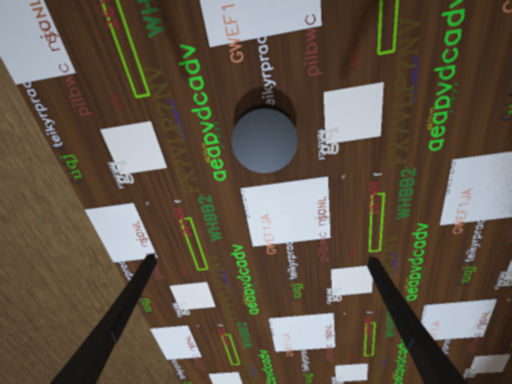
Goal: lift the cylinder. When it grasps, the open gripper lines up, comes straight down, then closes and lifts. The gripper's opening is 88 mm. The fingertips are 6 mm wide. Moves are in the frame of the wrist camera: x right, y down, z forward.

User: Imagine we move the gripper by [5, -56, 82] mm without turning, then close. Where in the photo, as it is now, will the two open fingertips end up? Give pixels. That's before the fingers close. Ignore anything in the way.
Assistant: [205, 152] and [326, 153]

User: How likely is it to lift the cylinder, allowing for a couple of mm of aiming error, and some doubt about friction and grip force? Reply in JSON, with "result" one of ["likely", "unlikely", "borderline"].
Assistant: {"result": "likely"}
